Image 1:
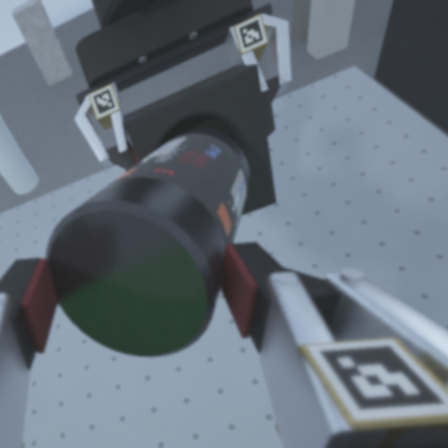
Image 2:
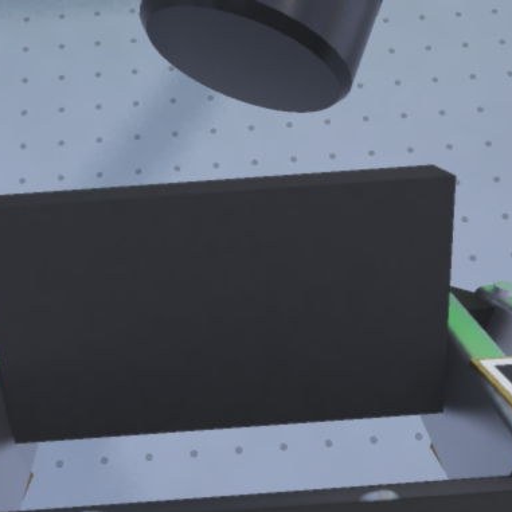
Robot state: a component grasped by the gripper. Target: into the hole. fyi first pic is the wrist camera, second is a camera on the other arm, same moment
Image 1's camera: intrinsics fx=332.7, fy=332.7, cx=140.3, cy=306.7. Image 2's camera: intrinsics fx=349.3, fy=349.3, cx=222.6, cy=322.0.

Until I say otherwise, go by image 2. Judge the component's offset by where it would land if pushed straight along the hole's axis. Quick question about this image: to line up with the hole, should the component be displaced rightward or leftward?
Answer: It should be displaced leftward.

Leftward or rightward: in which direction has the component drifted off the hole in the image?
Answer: Rightward

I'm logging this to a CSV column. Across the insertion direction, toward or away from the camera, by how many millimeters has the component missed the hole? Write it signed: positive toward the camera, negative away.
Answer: 1.5

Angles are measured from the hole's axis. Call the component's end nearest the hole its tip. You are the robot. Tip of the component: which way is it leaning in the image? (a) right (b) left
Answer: b

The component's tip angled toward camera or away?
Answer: away
